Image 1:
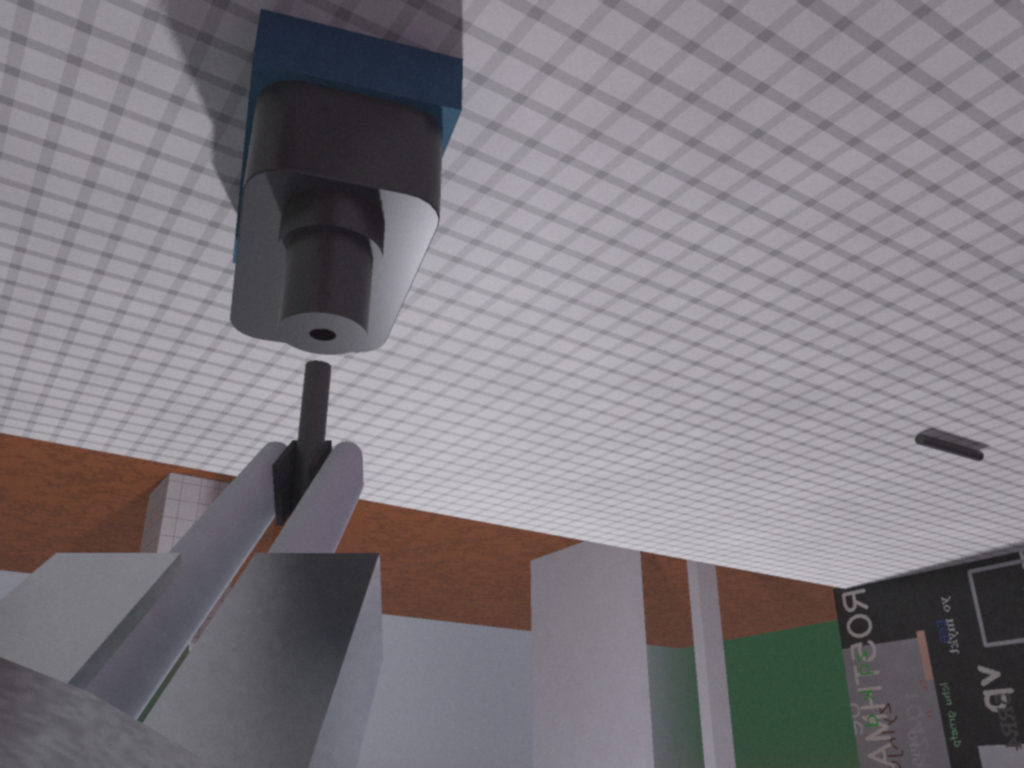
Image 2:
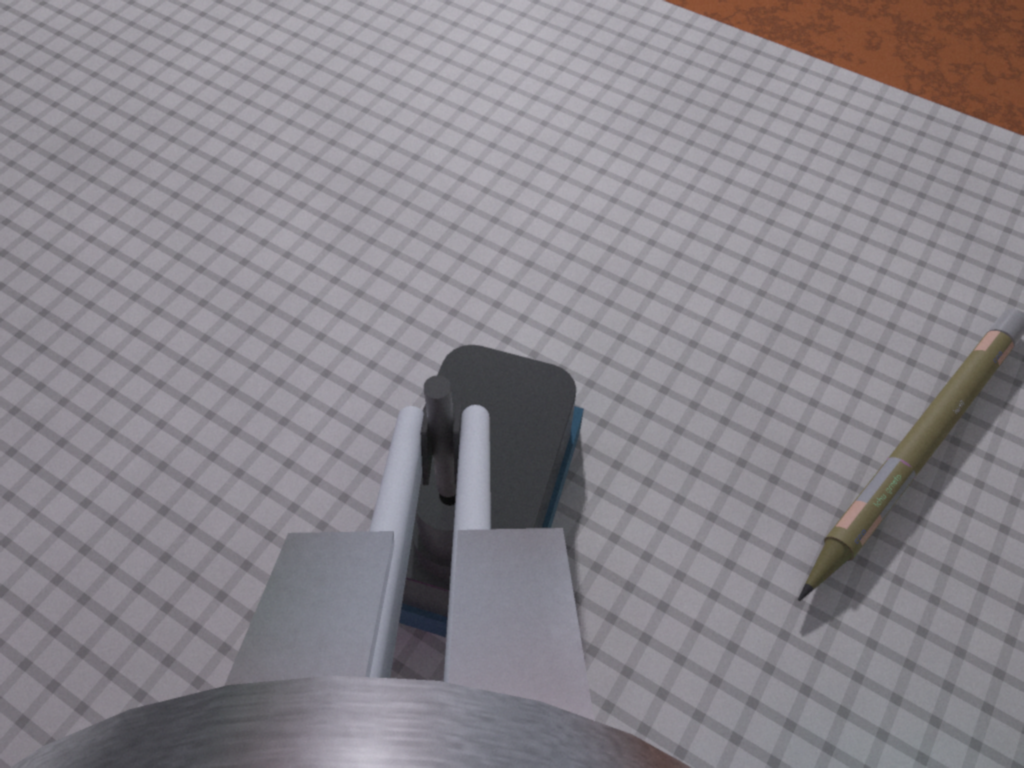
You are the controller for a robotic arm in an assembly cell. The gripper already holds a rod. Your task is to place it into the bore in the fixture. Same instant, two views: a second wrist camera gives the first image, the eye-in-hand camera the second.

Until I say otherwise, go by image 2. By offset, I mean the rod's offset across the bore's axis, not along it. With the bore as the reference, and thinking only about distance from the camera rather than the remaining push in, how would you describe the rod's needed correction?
Further from the camera
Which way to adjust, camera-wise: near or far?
Far.
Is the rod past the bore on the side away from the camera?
No
